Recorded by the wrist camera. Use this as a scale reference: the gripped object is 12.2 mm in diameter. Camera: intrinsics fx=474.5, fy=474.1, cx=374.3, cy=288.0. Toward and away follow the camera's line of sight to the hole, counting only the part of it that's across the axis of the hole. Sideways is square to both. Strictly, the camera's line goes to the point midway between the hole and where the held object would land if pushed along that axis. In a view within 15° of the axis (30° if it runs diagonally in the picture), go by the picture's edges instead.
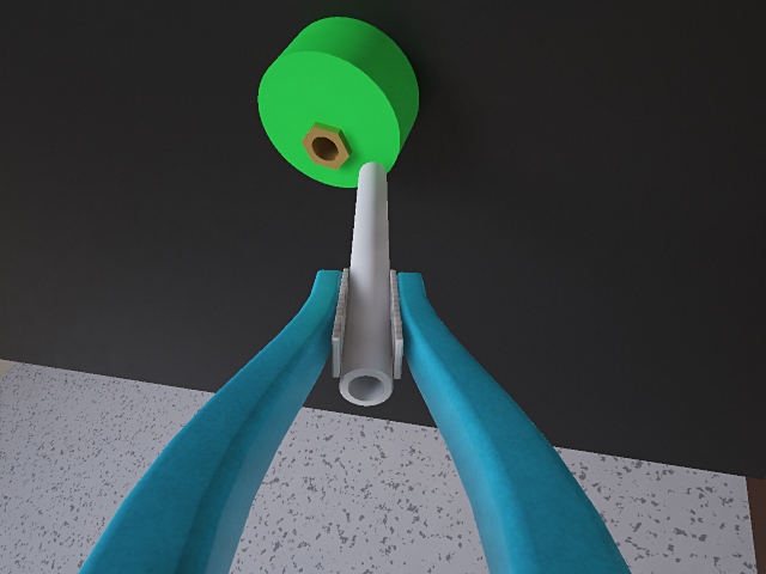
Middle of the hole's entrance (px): (325, 149)
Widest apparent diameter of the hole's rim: 29 px
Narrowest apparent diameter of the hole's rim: 21 px
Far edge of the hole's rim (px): (320, 158)
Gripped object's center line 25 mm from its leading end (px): (372, 199)
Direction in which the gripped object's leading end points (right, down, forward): [0.01, -0.58, 0.81]
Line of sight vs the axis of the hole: 44 degrees
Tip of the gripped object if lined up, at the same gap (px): (322, 154)
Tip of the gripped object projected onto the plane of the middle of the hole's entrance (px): (375, 170)

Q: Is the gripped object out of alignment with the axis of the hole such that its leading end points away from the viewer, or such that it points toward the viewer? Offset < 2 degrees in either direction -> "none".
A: Away

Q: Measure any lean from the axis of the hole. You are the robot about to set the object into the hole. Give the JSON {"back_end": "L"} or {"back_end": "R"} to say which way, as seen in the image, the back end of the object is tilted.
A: {"back_end": "R"}

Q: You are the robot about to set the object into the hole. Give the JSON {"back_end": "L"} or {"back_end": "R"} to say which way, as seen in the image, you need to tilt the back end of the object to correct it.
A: {"back_end": "L"}
